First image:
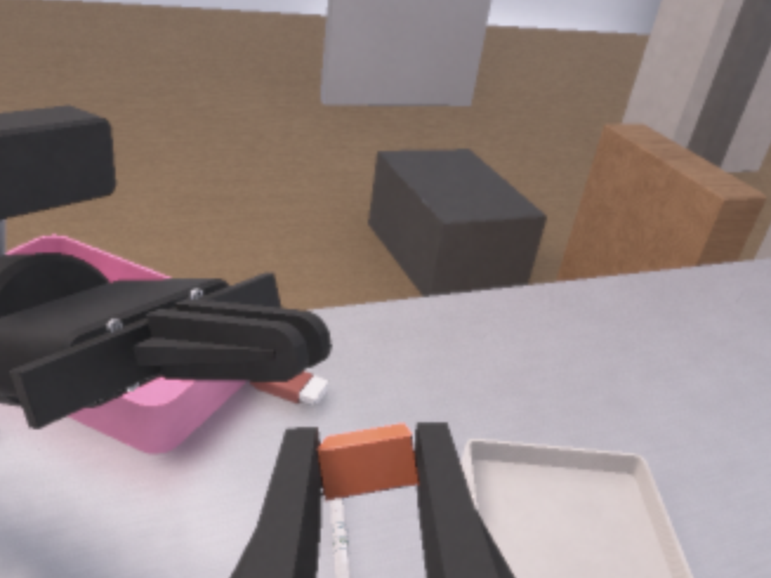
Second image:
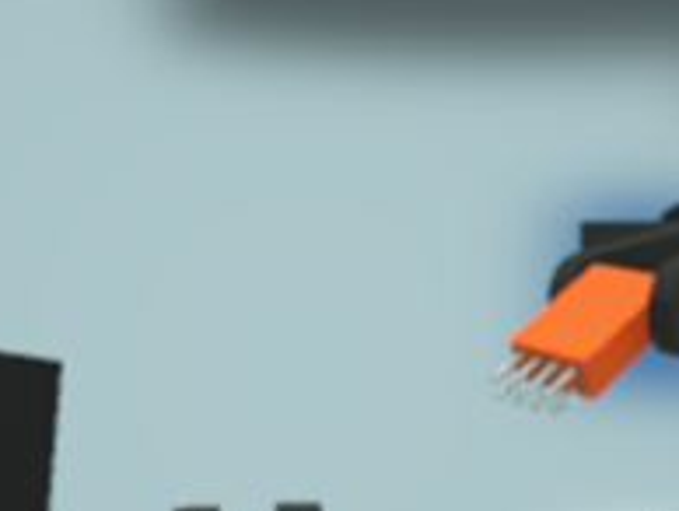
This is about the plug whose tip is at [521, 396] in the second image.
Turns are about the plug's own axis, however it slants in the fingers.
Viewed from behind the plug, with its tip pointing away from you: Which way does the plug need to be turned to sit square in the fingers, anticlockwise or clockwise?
clockwise

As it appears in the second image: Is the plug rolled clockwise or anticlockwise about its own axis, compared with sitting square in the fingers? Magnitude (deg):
7° clockwise
